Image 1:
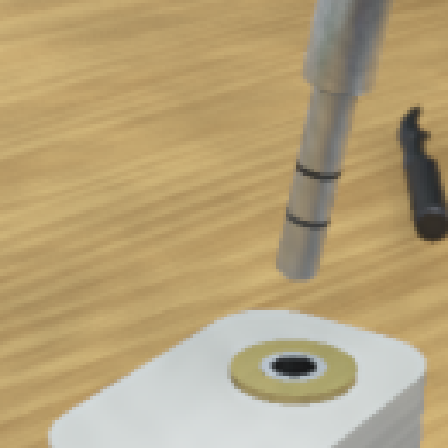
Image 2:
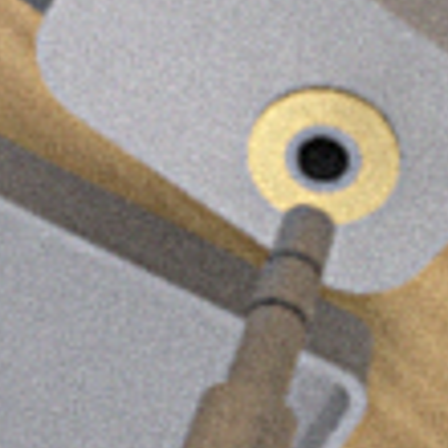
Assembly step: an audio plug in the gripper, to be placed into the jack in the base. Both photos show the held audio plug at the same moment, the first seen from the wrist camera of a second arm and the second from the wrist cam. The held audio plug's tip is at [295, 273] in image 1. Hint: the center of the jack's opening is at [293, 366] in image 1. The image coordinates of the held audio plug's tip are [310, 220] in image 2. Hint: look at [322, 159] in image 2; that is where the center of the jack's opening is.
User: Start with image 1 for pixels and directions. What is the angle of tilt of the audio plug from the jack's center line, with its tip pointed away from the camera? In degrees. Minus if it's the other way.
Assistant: 5

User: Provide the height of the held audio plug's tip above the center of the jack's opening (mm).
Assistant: 15

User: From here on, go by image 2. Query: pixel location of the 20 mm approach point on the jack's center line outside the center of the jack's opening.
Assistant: [303, 244]

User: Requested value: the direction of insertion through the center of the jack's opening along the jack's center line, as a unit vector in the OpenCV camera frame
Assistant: [0.21, -0.42, 0.88]

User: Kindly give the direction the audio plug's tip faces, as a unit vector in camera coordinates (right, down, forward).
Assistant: [0.29, -0.56, 0.78]

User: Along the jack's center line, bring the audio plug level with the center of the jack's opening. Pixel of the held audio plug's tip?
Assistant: [324, 159]

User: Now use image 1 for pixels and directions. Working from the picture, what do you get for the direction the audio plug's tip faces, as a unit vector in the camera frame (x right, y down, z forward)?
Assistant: [-0.18, 0.84, 0.51]

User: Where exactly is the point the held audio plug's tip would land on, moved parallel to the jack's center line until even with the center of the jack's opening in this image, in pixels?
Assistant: [293, 365]

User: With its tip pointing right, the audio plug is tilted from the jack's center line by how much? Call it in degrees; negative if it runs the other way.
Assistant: -10

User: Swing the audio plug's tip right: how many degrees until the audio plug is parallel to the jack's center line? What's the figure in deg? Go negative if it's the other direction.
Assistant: 10

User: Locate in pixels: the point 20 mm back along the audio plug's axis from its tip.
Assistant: [323, 147]

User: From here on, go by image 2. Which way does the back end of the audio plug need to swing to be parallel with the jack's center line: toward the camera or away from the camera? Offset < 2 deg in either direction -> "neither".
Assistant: Toward

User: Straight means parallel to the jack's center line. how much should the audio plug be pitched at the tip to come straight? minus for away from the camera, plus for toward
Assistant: -10°

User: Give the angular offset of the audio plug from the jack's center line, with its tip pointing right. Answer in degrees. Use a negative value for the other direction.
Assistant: 4

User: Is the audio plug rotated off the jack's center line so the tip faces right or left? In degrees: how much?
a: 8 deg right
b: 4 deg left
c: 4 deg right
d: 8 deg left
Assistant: c
